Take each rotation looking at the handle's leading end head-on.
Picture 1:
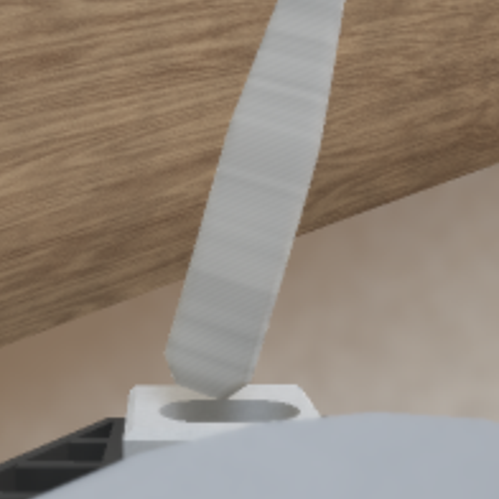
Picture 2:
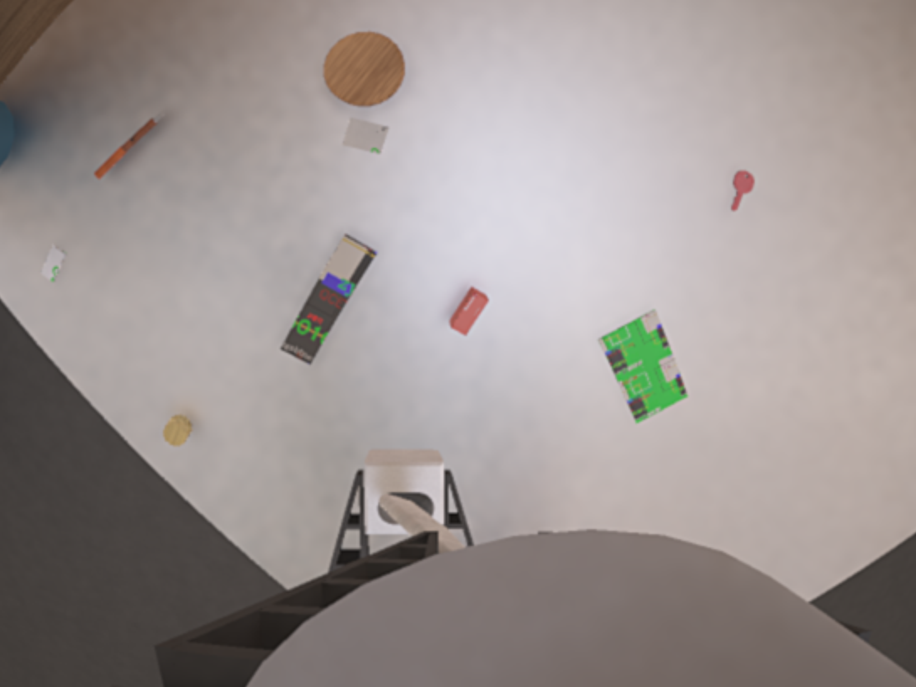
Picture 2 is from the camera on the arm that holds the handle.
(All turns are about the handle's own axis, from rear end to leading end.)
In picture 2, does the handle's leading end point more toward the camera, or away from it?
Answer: Away
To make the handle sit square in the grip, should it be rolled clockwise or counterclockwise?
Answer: Clockwise
